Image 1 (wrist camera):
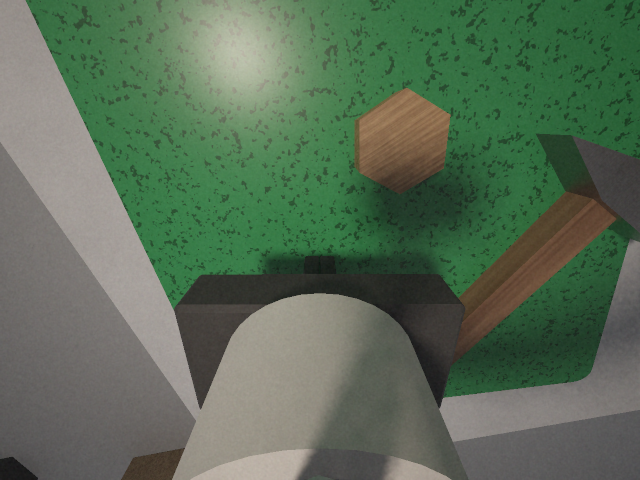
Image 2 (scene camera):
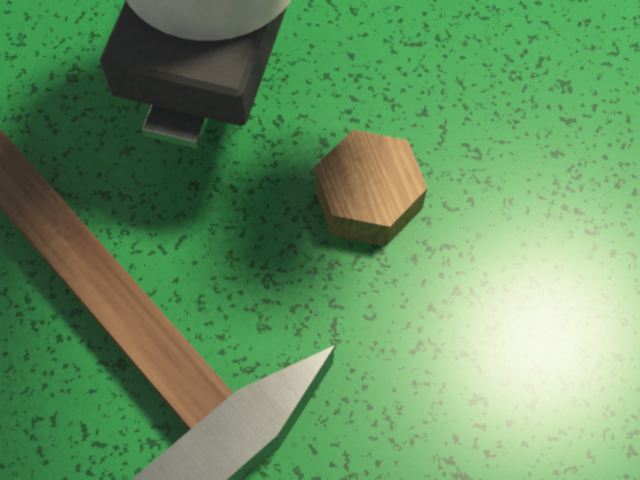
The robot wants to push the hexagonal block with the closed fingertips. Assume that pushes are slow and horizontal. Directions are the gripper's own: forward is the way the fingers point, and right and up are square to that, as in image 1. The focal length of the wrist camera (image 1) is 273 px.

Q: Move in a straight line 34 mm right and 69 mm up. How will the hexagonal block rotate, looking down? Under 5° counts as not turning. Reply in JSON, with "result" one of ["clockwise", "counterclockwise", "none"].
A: {"result": "none"}
